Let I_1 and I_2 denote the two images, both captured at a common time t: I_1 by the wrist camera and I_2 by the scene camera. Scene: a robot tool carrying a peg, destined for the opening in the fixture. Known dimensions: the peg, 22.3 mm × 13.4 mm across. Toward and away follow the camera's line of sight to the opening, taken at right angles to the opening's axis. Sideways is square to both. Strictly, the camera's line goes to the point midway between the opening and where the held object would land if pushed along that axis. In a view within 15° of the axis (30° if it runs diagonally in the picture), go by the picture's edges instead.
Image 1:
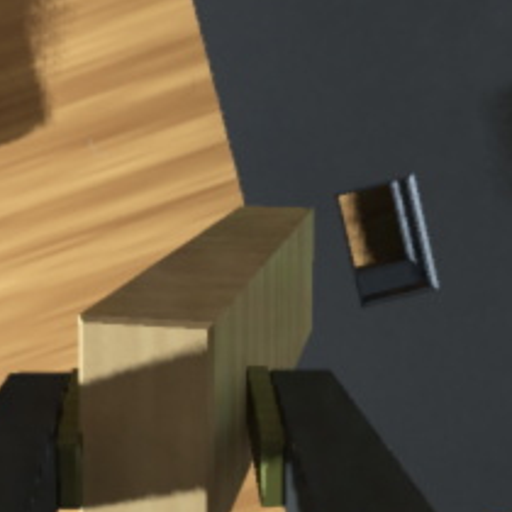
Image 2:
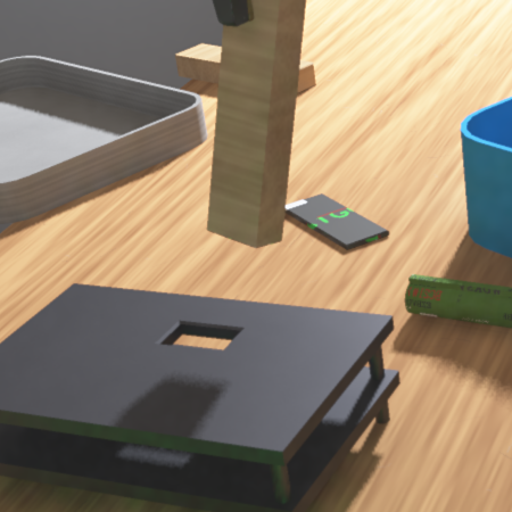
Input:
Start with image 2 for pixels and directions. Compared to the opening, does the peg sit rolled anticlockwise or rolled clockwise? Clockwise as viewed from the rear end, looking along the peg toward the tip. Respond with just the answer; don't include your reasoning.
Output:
Clockwise
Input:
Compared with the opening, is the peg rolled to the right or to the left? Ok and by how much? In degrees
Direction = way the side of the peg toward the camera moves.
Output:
14° left
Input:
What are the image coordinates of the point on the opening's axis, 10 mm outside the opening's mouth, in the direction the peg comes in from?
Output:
(195, 309)
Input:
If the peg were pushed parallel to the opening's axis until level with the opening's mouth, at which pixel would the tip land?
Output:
(255, 304)
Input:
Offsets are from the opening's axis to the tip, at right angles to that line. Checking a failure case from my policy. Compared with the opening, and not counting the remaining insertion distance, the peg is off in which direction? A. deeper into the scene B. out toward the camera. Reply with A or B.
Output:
A
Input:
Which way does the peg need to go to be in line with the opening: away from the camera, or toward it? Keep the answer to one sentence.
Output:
It needs to go toward the camera.
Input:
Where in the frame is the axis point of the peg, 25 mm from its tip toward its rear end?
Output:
(250, 164)
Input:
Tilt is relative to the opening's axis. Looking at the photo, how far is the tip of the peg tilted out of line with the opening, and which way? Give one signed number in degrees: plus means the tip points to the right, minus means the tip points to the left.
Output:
-14°
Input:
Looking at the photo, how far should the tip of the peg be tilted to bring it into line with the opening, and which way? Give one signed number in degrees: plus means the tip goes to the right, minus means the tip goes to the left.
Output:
14°
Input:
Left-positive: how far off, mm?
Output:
-20.2 mm
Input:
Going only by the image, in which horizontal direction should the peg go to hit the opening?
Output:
Leftward
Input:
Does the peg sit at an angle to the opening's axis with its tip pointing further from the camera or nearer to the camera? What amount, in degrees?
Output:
5° nearer
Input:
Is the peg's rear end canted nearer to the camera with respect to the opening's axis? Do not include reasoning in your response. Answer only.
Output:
No
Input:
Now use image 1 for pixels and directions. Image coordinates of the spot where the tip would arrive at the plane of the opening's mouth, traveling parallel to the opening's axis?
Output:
(263, 232)
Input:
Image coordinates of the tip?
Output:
(276, 266)
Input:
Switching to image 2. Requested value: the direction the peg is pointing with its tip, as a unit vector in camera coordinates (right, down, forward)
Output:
[-0.11, 0.92, 0.36]
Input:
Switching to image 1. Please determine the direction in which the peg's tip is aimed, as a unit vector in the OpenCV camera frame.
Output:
[0.23, -0.08, 0.97]
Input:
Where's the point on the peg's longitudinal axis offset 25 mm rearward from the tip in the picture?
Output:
(255, 293)
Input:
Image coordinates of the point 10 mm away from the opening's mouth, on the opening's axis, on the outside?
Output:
(397, 255)
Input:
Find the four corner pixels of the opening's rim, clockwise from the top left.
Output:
(339, 197), (410, 179), (434, 286), (364, 304)
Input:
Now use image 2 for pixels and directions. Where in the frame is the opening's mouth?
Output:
(199, 335)
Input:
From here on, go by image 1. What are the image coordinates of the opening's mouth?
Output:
(387, 242)
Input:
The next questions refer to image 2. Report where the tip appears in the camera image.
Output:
(244, 236)
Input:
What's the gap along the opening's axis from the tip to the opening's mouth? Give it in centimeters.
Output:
2.58 cm
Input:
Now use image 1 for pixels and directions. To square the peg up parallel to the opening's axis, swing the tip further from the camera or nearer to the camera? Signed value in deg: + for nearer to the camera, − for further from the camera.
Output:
+12
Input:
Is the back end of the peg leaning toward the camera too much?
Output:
Yes
